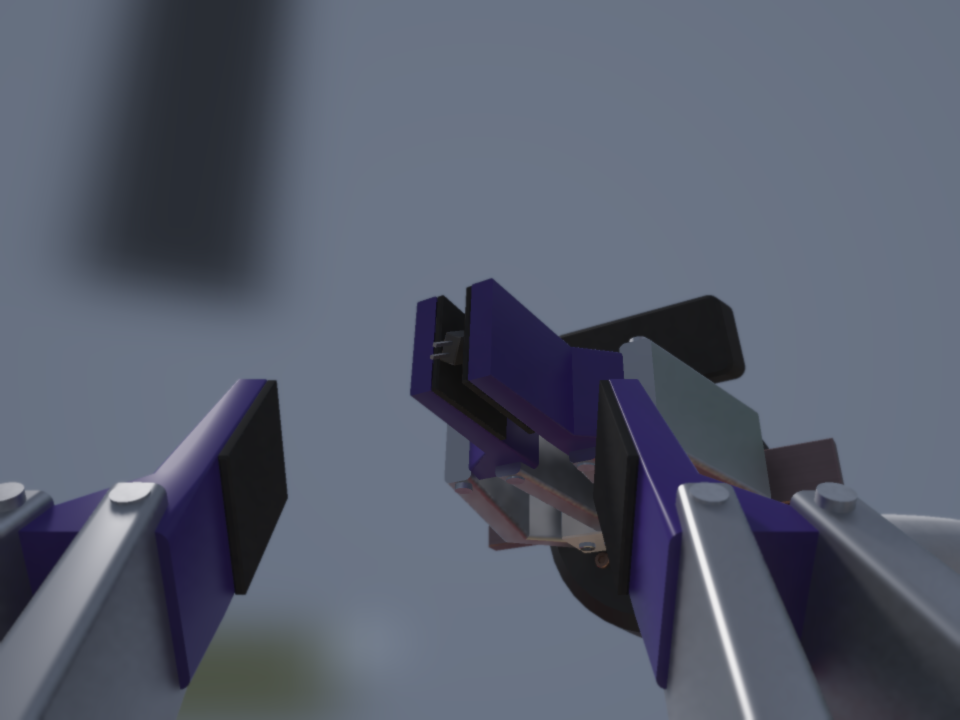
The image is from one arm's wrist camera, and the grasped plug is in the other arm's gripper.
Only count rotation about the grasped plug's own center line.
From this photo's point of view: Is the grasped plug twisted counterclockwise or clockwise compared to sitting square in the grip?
clockwise

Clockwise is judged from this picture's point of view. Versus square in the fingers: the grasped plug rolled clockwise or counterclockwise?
clockwise

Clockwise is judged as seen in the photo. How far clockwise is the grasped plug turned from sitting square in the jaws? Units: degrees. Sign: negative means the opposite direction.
31

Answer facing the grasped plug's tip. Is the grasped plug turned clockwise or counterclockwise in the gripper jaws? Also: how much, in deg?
clockwise, 31°
